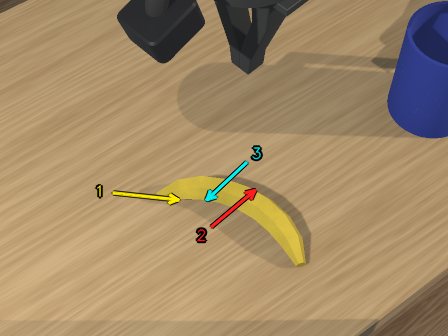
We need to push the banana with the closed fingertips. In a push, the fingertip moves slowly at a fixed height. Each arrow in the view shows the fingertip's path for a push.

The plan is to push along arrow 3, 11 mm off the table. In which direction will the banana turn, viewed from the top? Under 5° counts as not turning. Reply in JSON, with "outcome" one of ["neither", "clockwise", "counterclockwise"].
{"outcome": "counterclockwise"}
